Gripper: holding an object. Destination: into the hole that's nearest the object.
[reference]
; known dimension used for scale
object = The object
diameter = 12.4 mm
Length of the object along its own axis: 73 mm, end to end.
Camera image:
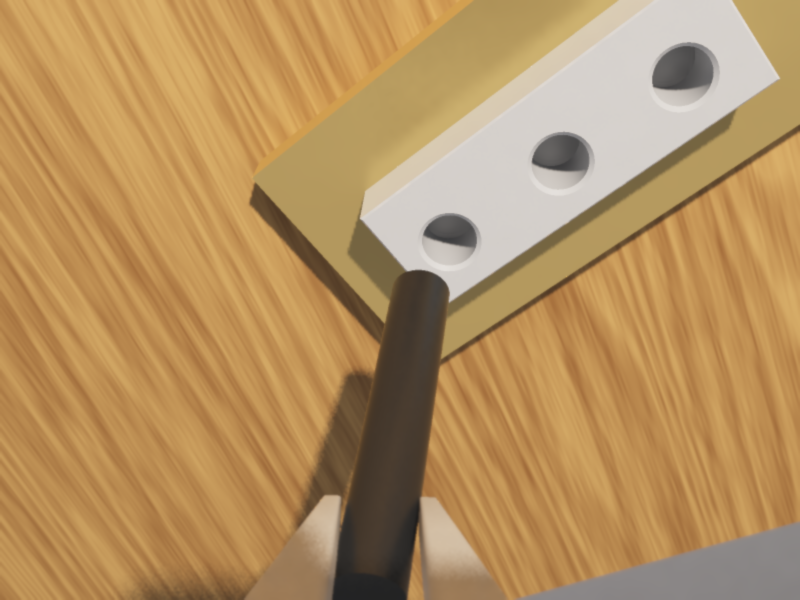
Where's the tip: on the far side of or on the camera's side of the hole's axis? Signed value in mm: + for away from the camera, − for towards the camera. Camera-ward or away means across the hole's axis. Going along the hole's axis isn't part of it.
-3.0

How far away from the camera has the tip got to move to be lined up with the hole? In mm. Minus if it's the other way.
3.0

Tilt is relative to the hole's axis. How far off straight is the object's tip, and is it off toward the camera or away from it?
13°, toward the camera

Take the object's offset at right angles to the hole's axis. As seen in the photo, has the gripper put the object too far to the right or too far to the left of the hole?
It has put it too far to the left.

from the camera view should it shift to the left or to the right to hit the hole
to the right

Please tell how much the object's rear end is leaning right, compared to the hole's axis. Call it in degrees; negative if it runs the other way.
-6
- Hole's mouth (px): (449, 242)
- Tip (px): (421, 292)
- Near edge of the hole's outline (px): (449, 216)
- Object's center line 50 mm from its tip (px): (388, 478)
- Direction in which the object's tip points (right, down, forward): [0.13, -0.65, 0.75]
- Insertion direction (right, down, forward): [0.04, -0.47, 0.88]
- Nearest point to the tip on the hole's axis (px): (451, 304)
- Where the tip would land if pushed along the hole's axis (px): (423, 231)
